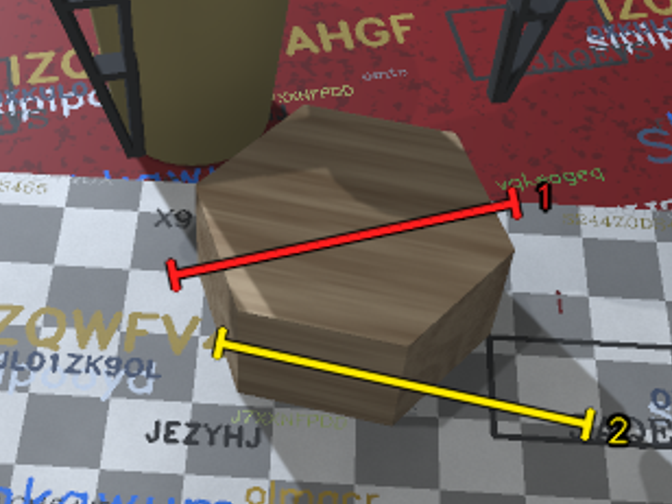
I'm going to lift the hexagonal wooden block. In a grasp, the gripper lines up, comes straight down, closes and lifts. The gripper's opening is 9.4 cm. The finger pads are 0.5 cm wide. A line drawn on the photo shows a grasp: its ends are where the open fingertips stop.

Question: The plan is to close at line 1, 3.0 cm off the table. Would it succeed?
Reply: Yes.
